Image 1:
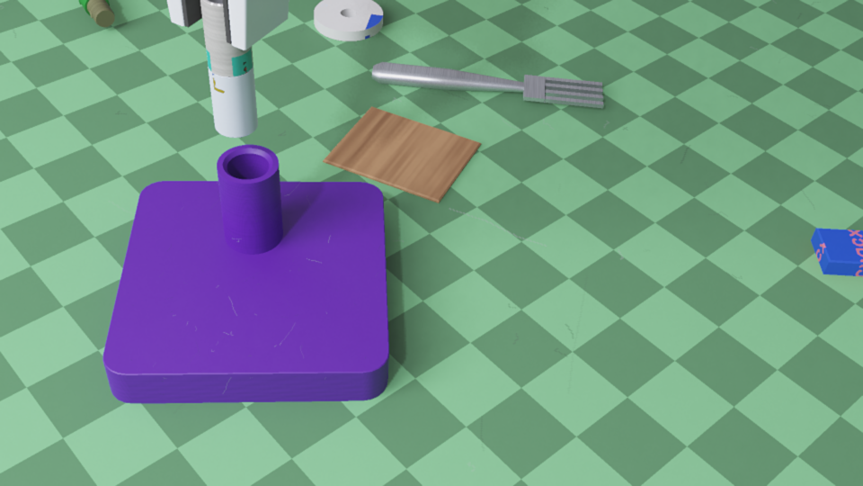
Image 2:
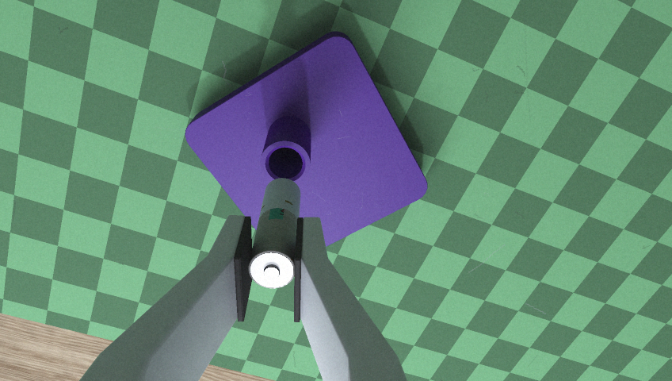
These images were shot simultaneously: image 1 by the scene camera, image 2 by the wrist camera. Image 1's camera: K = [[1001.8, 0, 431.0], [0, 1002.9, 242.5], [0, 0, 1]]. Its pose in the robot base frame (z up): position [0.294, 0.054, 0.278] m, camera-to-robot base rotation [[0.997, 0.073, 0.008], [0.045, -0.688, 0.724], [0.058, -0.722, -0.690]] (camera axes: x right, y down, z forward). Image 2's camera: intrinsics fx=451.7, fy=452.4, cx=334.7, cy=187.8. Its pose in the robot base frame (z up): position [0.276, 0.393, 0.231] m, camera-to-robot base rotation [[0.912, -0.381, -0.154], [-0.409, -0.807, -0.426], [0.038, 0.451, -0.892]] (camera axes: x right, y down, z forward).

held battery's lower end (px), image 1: [236, 125]
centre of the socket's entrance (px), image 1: [247, 163]
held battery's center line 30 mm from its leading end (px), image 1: [229, 49]
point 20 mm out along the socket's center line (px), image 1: [243, 117]
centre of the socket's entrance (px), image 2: [285, 164]
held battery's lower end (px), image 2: [282, 193]
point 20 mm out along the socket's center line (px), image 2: [282, 184]
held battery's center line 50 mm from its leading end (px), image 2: [272, 270]
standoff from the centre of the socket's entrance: 19.5 mm
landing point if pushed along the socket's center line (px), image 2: [285, 173]
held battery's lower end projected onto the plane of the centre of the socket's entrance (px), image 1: [240, 170]
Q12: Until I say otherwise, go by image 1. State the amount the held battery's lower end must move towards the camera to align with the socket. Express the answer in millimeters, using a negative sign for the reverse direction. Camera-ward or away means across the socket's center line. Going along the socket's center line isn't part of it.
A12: -3.2
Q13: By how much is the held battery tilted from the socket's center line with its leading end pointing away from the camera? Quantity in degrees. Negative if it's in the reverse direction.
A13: +0.1
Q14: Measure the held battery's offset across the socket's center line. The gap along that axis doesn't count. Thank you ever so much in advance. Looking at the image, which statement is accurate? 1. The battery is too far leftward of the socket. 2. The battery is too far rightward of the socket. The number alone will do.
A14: 1
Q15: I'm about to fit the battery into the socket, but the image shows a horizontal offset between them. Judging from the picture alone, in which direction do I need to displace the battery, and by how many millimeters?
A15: Right, 2.6 mm.
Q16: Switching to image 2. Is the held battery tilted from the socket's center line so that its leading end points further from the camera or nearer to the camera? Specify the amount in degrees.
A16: nearer, 0.1 degrees
